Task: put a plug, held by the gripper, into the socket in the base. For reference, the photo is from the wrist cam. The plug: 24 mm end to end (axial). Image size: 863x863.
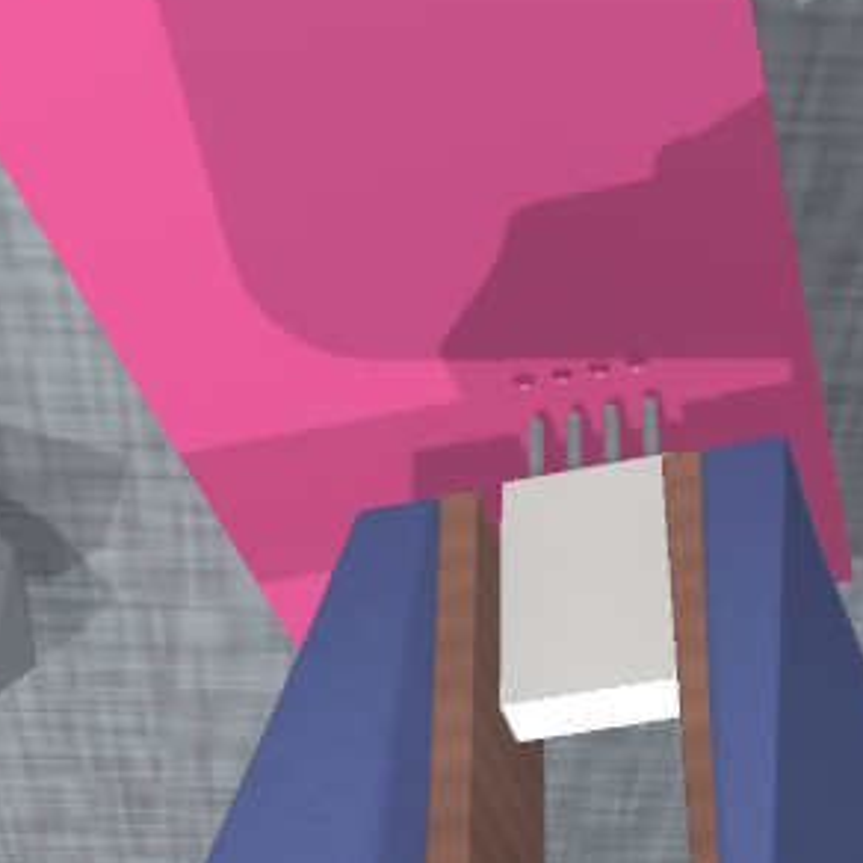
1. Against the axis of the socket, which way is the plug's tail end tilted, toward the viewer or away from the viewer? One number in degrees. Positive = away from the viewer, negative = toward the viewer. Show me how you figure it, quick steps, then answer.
If it were straight, the plug would be seen about 52° from end-on
It's seen about 46° from end-on
Its tail end leans 52 - 46 = 6° toward the viewer, so its tip points away from the viewer
Answer: -6
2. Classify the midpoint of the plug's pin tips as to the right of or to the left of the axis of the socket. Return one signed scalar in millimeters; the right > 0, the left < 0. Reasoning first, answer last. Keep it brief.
Tip at [591, 413], socket at [580, 372]
Gap along the axis ≈ 2.7 mm
Pushed straight in, it lands at [589, 382]
Its miss has a component of 8.9 px to the right
Scale that way ≈ 15.04 px/mm
Offset = 8.9 / 15.04 = 0.6 mm
Answer: +0.6
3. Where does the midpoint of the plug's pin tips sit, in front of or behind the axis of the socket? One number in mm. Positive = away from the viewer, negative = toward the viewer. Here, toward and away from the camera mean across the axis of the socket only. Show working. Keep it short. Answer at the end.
Tip at [591, 413], socket at [580, 372]
Gap along the axis ≈ 2.7 mm
Pushed straight in, it lands at [589, 382]
Its miss has a component of 10.3 px away from the viewer
Scale that way ≈ 9.56 px/mm
Offset = 10.3 / 9.56 = 1.1 mm
Answer: +1.1
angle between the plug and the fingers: 0°
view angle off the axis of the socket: 50°
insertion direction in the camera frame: [-0.02, -0.75, 0.66]
